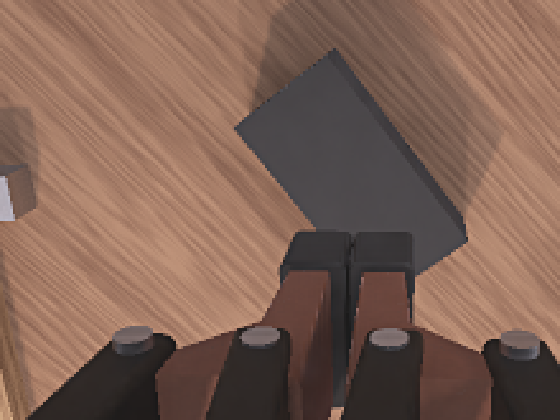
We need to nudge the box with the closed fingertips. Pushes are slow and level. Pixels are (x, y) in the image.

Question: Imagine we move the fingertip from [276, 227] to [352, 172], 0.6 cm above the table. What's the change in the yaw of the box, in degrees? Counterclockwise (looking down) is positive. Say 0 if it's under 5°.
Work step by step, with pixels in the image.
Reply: In the image, it goes mostly right.
The center of mass is at [355, 175]. Projected to the push's height, it's at [357, 170].
The push's line passes through the center of mass.
Pushing right, through the center of mass, slides it with almost no turn.
Answer: 0
